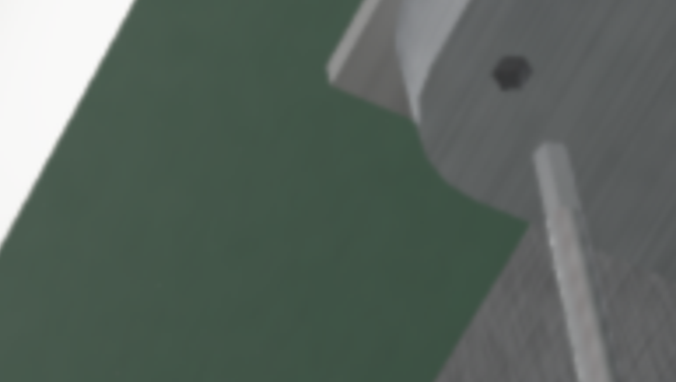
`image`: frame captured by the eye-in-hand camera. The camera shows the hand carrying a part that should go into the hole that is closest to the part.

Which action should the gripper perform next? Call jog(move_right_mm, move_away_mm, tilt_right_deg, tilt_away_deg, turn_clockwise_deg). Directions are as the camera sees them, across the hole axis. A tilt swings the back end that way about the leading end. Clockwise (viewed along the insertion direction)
jog(-0.6, -0.5, 5, -1, -11)
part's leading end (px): (550, 155)
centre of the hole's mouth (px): (512, 73)
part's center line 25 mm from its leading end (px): (591, 339)
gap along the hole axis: 14.9 mm
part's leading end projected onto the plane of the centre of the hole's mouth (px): (519, 75)
